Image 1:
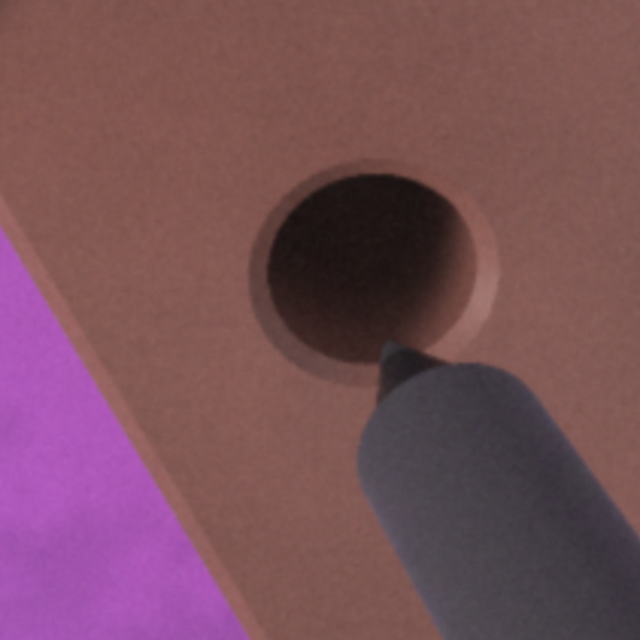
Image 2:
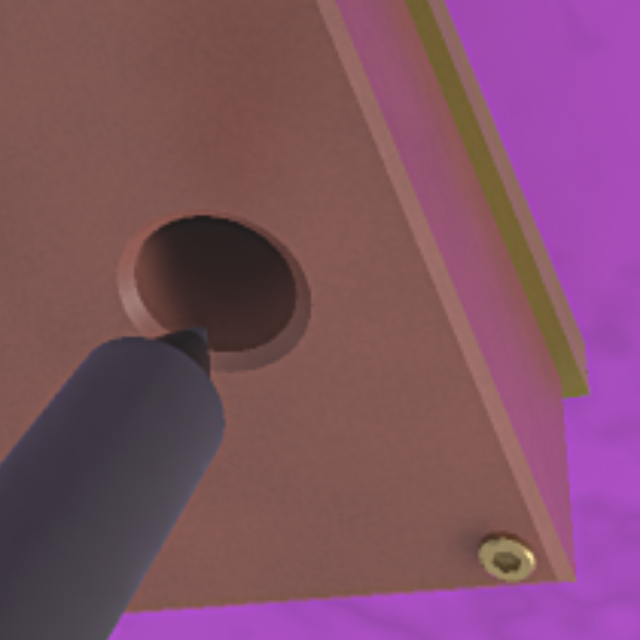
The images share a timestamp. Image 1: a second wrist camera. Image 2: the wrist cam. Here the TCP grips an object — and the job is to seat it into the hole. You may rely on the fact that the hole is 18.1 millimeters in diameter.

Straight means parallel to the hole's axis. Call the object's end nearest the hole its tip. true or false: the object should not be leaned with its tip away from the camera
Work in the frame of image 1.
false
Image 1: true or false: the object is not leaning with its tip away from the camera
true
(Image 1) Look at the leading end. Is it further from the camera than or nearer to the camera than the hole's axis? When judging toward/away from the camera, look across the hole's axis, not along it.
Further
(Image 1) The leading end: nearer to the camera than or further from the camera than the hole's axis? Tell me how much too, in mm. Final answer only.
2.8 mm further
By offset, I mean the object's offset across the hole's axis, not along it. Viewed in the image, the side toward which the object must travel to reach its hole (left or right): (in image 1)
Right
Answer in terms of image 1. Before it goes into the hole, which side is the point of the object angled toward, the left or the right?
It's angled toward the left.
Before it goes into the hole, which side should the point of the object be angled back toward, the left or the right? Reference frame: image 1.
It should be angled back toward the right.
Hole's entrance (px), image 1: (376, 274)
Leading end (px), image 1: (391, 349)
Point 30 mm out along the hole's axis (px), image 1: (416, 367)
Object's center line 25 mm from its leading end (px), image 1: (469, 473)
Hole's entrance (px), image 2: (212, 291)
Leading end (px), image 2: (200, 331)
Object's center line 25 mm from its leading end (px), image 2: (135, 425)
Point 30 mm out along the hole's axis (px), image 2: (174, 436)
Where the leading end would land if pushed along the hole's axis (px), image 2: (216, 269)
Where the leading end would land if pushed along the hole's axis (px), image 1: (373, 306)
